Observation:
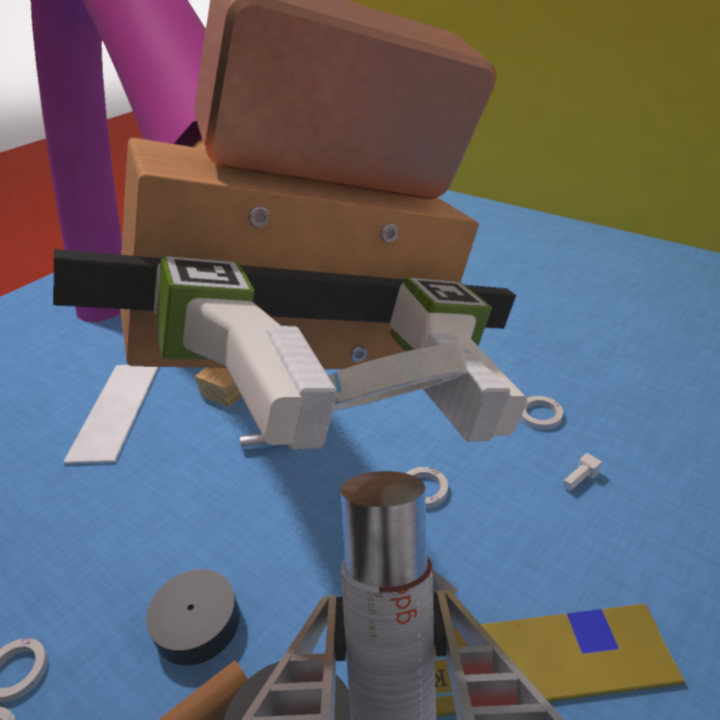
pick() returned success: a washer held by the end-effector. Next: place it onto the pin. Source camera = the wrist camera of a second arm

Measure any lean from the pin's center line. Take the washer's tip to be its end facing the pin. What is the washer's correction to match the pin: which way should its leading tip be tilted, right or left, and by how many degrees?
Left, 13 degrees
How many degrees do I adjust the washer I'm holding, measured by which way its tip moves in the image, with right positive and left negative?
-13°
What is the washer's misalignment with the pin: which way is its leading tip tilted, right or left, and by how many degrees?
Right, 13 degrees
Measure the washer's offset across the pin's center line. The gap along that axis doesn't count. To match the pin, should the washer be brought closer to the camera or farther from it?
Farther
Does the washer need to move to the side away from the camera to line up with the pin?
Yes
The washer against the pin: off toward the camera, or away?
toward the camera
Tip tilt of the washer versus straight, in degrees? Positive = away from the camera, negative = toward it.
-20°
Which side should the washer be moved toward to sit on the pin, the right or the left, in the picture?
left
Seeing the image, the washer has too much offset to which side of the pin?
The right
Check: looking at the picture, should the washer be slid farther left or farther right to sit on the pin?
Farther left
